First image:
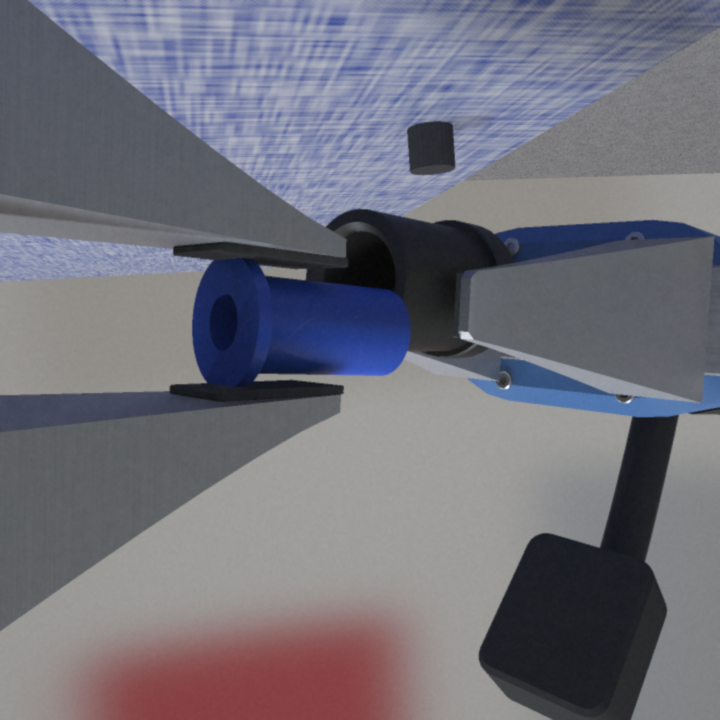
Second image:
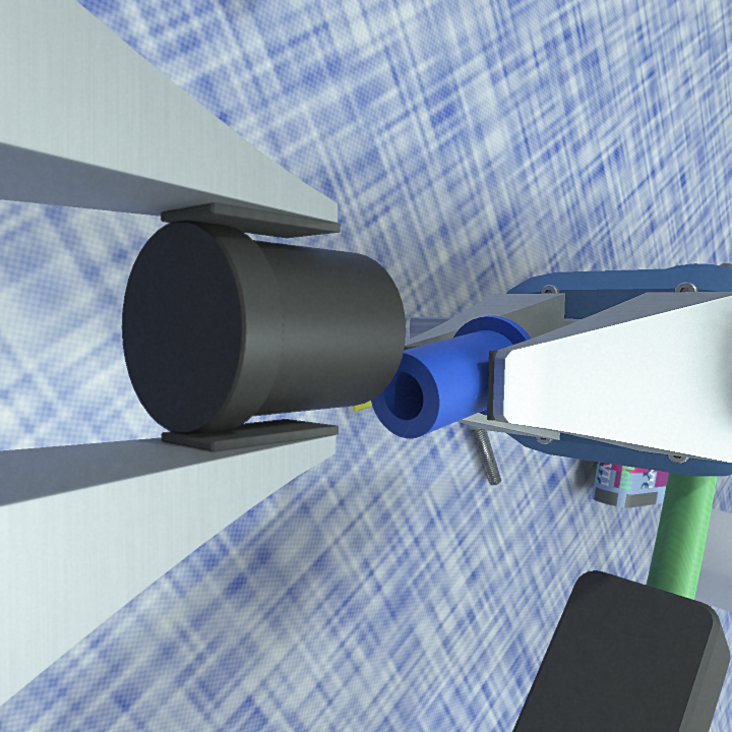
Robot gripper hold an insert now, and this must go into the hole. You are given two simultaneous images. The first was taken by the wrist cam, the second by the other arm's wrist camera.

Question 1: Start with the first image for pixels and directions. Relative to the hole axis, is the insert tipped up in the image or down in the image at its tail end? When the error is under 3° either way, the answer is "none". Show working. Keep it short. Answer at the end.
Tip at [381, 332]
20 mm back along its center line: [277, 325]
If it were straight, that would be at [289, 330]
The difference has a component of 3.1 px up in the image
At about 6.91 px/mm, that's 3.1 / 6.91 = 0.4 mm
Its tail end leans asin(0.4 / 20) = 1° that way, so its tip points down in the image
=> none
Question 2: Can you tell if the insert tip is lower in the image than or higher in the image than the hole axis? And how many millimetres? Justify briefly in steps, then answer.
Tip at [381, 332], hole at [352, 280]
Gap along the axis ≈ 3.7 mm
Pushed straight in, it lands at [395, 333]
Its miss has a component of 49.9 px down in the image
Scale that way ≈ 5.83 px/mm
Offset = 49.9 / 5.83 = 8.6 mm
=> 8.6 mm lower
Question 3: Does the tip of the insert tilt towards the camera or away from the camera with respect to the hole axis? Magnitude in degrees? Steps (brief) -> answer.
Tip at [381, 332]
20 mm back along its center line: [277, 325]
If it were straight, that would be at [289, 330]
The difference has a component of 12.9 px away from the camera
At about 4.58 px/mm, that's 12.9 / 4.58 = 2.8 mm
Its tail end leans asin(2.8 / 20) = 8° that way, so its tip points towards the camera
=> 8° towards
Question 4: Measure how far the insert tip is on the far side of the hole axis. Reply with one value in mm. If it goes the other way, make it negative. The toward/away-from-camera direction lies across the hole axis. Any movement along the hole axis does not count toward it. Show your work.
The first image: tip at [381, 332], hole at [352, 280]
The second image: tip at [403, 395], hole at [347, 329]
Let g be the gap along the axis, d the offset away from the first image's camera, and s the offset downward in the first image
s ≈ 8.6 mm
In the first image it looks -5.5 mm out along the axis: 0.69 g + 0.72 d - 0.03 s = -5.5
In the second image it looks 10.6 mm across the axis (down is positive): -1.0 d - 0.03 s = 10.6
Solving: g = 3.7 mm, d = -10.9 mm
=> -10.9
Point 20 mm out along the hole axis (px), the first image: [264, 271]
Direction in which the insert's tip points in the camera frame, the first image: [0.77, 0.03, 0.63]
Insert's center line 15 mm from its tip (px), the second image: [454, 378]
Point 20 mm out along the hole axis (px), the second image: [422, 330]
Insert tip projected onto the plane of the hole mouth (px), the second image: [388, 397]
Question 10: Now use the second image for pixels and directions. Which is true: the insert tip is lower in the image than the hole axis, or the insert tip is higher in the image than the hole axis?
Lower
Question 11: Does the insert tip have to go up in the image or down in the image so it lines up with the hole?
Up
